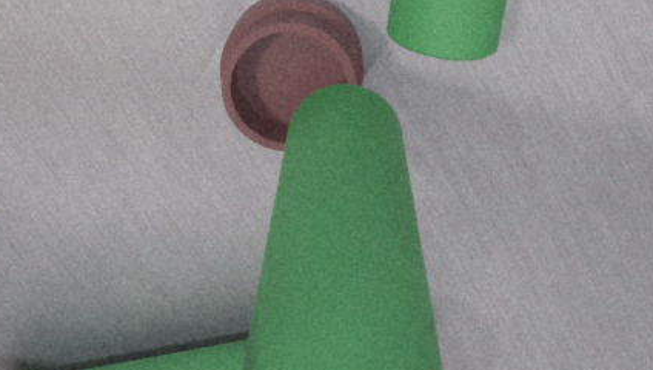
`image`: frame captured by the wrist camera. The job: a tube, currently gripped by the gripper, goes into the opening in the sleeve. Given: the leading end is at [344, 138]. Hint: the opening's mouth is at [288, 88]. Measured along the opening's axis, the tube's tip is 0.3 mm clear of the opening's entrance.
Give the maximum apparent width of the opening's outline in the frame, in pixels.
117 px
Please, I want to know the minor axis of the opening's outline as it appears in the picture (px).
111 px
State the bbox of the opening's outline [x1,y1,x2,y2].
[230, 31, 347, 143]
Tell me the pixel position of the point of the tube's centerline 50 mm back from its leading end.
[343, 256]
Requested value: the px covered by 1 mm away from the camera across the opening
4.4
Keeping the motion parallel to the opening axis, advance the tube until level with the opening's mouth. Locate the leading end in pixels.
[344, 138]
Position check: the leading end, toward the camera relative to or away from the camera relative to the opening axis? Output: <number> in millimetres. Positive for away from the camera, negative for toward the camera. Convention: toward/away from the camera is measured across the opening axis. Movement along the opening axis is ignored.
10.5
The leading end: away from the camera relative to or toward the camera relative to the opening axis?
Away
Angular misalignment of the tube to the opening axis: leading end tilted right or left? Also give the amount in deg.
Right, 1 degree
